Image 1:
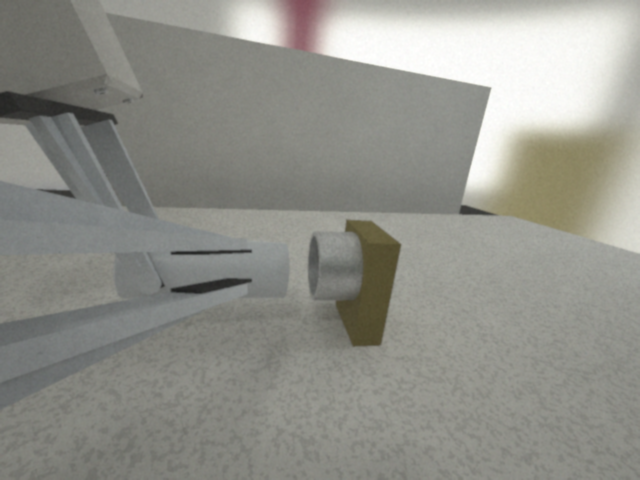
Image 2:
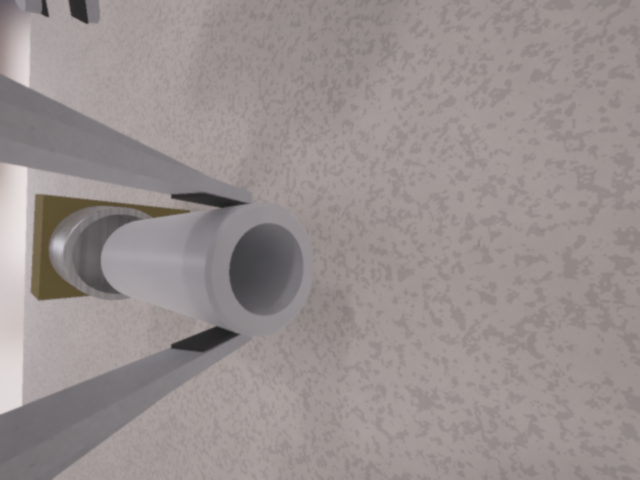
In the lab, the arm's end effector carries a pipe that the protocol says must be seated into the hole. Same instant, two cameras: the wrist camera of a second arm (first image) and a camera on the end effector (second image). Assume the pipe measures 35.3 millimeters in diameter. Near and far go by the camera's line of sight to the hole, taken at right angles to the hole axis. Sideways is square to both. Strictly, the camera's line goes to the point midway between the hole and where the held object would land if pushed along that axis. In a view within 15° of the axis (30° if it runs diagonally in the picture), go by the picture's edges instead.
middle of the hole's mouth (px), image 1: [313, 265]
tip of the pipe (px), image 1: [283, 270]
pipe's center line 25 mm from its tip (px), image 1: [243, 269]
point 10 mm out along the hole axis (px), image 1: [297, 265]
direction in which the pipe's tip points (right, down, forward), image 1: [0.95, 0.05, 0.30]
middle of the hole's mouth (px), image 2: [122, 254]
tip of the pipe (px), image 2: [148, 258]
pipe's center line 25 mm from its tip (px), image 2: [171, 260]
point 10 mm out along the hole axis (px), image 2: [131, 256]
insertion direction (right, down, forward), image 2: [-0.79, -0.10, 0.61]
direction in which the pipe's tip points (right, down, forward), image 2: [-0.75, 0.00, 0.66]
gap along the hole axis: 18.9 mm
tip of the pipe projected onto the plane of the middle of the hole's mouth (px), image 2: [131, 253]
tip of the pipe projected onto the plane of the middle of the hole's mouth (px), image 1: [312, 270]
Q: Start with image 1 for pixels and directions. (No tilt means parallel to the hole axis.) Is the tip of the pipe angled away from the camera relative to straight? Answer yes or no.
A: yes
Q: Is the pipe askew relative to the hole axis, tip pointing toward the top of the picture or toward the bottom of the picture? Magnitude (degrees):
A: down, 0.8°
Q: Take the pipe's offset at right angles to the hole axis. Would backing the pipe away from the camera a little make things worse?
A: Yes
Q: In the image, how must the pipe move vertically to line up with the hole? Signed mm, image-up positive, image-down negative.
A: +3.4 mm
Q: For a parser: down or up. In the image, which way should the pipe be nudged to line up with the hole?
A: up
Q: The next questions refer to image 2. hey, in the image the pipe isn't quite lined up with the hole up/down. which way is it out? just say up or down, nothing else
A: up
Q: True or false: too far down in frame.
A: False
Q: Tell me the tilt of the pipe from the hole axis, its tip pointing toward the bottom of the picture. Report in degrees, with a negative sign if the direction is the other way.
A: 4.3
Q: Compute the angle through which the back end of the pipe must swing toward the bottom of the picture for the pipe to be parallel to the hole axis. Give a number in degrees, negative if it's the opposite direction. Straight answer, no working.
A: 4.3
